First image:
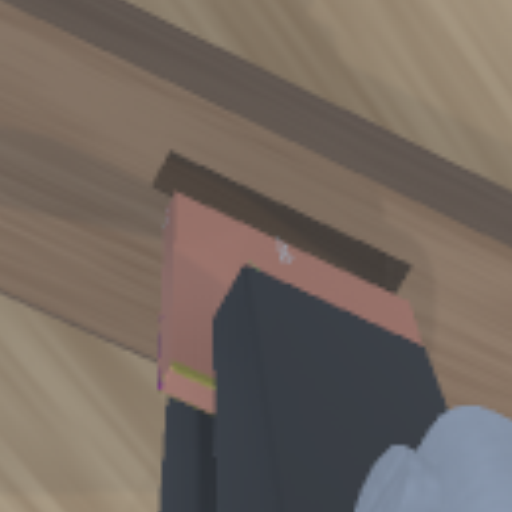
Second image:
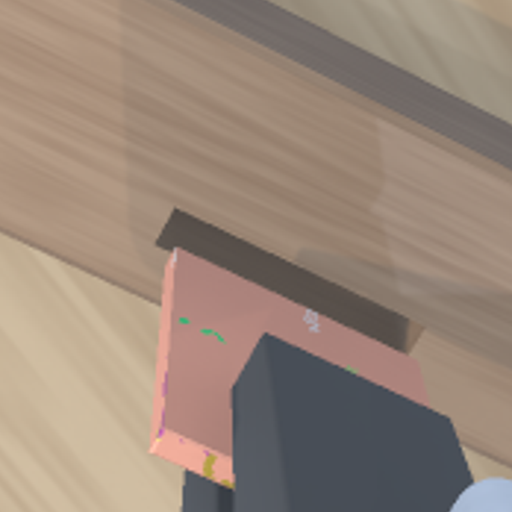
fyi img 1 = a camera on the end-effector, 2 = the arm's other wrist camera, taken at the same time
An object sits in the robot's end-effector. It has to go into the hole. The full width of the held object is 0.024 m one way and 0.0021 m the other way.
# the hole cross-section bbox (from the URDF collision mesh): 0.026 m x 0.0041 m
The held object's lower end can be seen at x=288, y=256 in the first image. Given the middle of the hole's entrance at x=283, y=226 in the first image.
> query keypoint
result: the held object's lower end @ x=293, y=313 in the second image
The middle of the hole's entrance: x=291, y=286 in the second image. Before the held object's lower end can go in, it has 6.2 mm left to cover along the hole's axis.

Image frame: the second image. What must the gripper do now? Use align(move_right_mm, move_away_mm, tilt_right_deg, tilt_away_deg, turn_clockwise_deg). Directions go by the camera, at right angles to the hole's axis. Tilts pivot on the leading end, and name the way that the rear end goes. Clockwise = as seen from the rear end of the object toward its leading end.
align(0.1, 0.2, 0, 0, 0)
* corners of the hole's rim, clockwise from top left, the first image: x=170, y=150, x=412, y=265, x=391, y=300, x=150, y=186
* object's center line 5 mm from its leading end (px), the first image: x=292, y=280
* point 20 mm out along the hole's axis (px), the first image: x=296, y=325
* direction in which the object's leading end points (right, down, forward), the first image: [-0.05, -0.29, 0.95]
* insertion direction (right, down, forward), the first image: [-0.05, -0.30, 0.95]
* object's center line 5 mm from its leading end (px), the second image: x=295, y=338
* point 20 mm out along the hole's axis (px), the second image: x=303, y=388
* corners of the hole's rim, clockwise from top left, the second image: x=174, y=207, x=425, y=326, x=404, y=362, x=154, y=244
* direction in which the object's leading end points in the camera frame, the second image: [-0.04, -0.30, 0.95]
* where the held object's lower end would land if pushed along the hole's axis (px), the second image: x=290, y=284
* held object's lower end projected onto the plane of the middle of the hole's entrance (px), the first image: x=284, y=228
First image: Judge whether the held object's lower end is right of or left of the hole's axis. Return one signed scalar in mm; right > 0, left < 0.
0.1
